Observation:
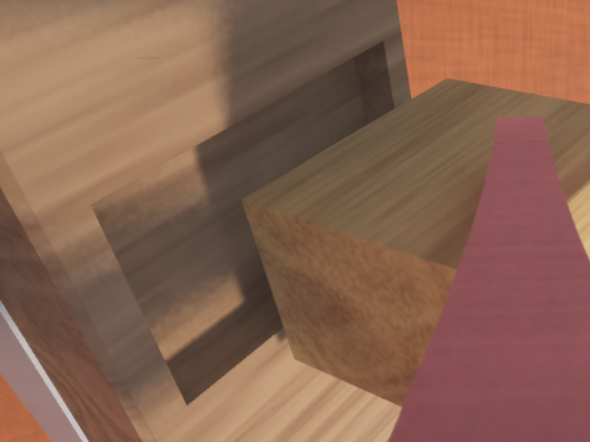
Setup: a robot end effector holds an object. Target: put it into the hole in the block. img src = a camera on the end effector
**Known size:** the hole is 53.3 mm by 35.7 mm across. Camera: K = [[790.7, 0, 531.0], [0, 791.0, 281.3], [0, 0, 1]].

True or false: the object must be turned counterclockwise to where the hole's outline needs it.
True
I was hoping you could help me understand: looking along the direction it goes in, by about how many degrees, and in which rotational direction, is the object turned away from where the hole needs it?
2.2° clockwise
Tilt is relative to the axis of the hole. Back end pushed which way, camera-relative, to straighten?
Away from the camera.
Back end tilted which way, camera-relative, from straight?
Toward the camera.
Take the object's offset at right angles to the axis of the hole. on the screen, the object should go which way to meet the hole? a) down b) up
a
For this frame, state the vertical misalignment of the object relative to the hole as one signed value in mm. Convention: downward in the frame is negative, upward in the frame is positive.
+5 mm
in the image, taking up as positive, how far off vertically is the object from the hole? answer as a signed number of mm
+5 mm
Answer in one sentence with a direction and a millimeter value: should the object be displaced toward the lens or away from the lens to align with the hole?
It should be displaced 16 mm toward the lens.
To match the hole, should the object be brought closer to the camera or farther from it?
Closer
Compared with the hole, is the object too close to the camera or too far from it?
Too far
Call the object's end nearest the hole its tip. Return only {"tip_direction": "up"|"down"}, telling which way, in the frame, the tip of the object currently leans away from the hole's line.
{"tip_direction": "down"}
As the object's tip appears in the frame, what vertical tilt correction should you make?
Tip tilted up
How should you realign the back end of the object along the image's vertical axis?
Tilt it down
